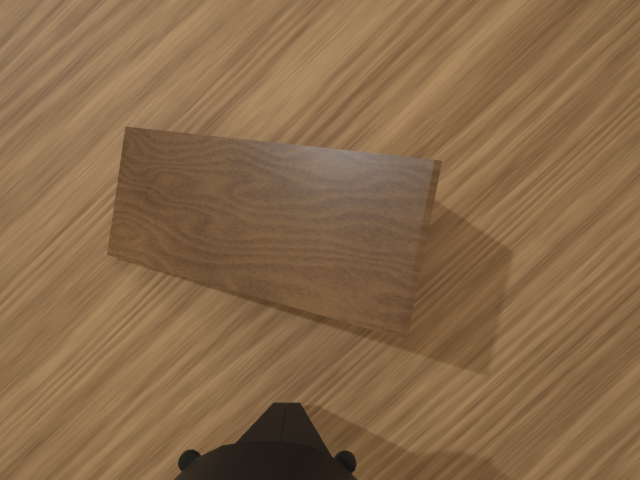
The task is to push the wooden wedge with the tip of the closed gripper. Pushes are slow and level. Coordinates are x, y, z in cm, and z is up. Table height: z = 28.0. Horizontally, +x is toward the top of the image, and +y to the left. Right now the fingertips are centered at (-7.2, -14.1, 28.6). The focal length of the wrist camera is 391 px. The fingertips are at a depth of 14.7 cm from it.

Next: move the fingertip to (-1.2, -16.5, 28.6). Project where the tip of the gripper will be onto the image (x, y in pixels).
(351, 250)

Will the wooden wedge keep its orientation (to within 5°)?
No.
